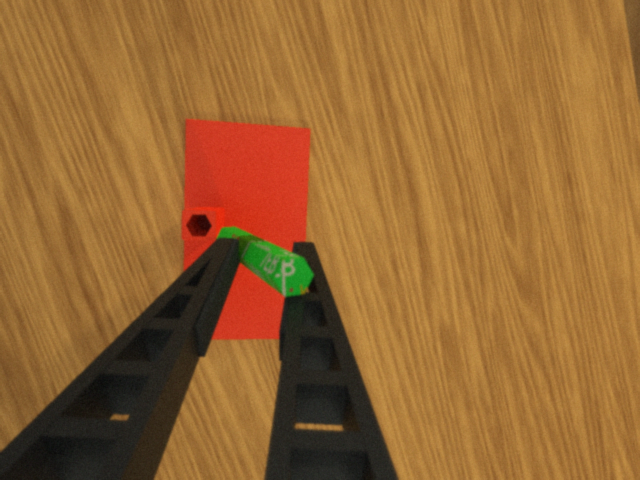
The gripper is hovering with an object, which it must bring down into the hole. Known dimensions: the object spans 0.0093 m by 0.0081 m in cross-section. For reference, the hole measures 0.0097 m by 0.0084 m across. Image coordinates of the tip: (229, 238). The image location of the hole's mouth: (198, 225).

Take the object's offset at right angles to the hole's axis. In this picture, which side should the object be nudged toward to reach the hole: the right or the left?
It should be nudged toward the left.
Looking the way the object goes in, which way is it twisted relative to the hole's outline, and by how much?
Counterclockwise, 4°
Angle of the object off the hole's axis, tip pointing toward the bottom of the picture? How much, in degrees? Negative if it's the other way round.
-2
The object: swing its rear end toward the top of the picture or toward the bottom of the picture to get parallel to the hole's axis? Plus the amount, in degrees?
up, 2°
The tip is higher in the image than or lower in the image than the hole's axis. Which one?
lower
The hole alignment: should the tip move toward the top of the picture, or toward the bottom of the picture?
up
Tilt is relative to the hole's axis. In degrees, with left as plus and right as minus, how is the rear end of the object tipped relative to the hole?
-15°
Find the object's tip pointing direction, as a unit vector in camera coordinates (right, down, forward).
[-0.42, -0.14, 0.90]
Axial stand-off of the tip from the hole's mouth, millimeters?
Hard to tell when looking along the axis: about 2 to 19 mm. A look from the side would settle it.
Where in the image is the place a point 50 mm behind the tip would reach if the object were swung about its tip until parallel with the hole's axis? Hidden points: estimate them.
(218, 259)
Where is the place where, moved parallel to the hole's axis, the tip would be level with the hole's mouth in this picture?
(230, 235)
